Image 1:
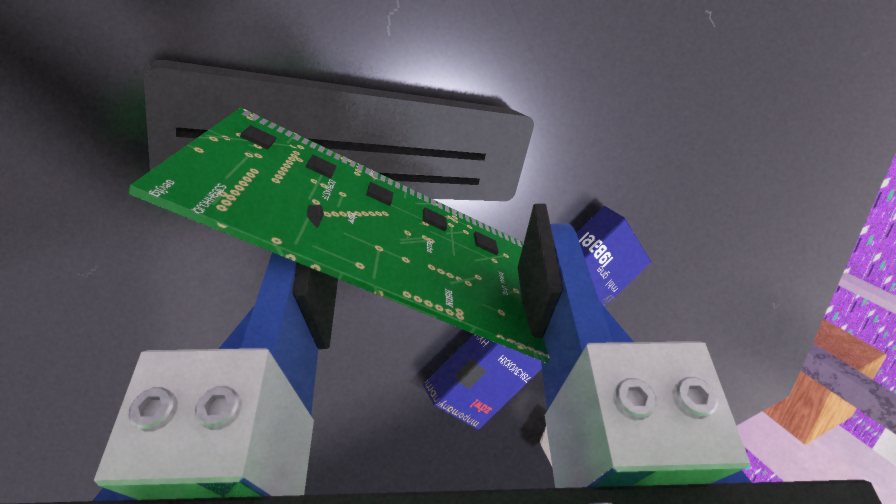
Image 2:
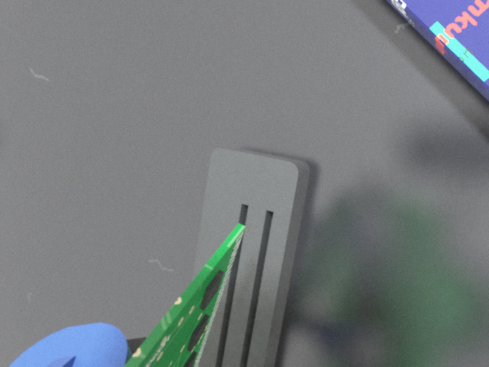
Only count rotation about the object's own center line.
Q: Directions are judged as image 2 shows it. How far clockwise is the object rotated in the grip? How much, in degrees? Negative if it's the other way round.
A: 28
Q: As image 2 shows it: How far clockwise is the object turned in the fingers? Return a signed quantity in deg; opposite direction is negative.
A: 28
